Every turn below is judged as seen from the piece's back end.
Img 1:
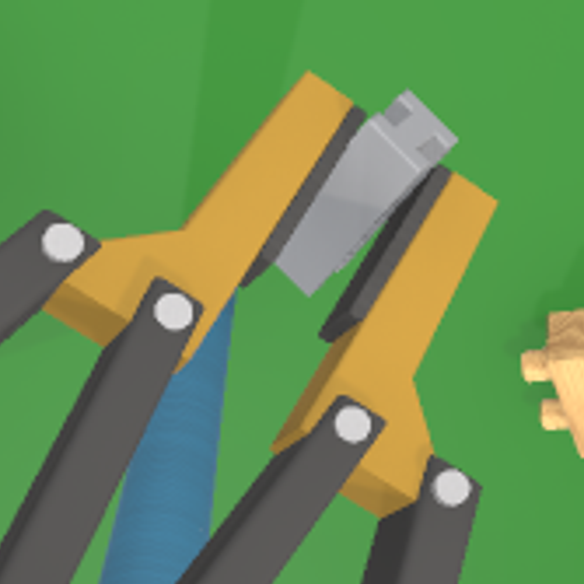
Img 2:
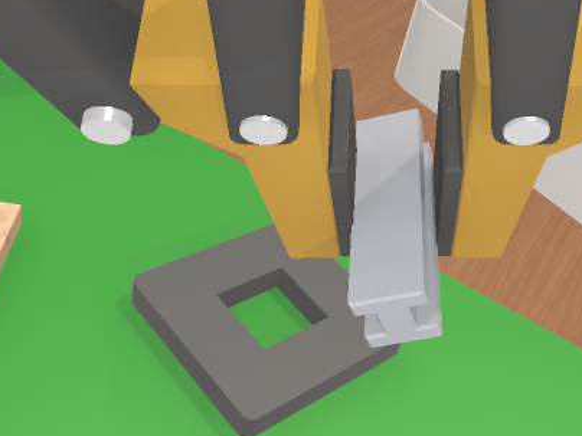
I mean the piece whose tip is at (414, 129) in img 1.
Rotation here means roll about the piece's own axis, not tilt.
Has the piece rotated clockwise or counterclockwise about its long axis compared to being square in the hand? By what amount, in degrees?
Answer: Counterclockwise, 15 degrees

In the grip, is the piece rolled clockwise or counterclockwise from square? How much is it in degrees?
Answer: Counterclockwise, 15 degrees
